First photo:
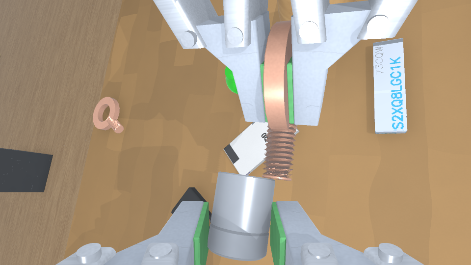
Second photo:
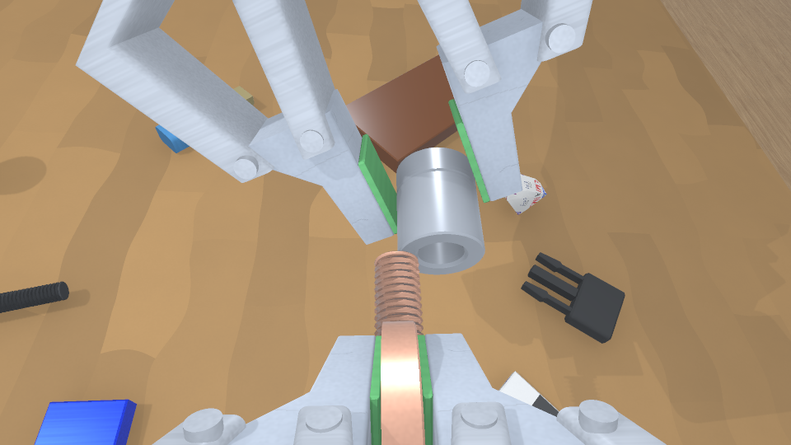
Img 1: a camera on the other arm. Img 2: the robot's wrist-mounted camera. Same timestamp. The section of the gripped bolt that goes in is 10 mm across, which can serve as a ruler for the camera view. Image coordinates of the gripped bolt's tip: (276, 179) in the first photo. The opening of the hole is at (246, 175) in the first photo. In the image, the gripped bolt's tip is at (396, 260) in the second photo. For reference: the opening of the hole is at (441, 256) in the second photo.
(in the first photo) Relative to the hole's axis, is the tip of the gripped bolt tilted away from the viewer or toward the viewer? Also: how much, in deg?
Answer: 0°
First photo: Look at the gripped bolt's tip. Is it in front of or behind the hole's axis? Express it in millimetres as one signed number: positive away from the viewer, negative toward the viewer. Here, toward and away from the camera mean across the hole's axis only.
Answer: -1.3
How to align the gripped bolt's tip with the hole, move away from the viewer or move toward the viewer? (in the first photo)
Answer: away
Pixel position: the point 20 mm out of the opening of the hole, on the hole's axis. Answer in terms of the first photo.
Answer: (254, 117)
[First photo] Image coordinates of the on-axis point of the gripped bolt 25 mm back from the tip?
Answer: (283, 105)
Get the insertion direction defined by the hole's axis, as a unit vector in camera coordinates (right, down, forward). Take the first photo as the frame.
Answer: [-0.14, 0.98, -0.17]
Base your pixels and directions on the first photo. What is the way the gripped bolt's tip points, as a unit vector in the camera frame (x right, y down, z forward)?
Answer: [-0.13, 0.98, -0.18]
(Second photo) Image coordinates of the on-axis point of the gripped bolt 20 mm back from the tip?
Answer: (399, 351)
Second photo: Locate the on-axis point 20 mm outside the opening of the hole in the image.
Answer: (448, 346)
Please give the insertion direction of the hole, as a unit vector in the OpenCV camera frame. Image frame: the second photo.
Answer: [-0.02, -0.84, 0.55]
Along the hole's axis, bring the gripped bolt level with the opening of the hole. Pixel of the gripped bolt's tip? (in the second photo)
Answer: (396, 259)
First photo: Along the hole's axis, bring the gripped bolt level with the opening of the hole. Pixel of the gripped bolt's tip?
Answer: (276, 179)
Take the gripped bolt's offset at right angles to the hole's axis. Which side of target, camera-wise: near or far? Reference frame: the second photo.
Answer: Far.
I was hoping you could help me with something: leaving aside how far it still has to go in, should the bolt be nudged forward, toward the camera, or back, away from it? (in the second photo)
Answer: forward
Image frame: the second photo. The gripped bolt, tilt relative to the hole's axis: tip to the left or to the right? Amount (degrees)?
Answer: 1° left
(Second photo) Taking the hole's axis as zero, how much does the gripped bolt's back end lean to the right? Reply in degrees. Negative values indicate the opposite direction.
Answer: 1
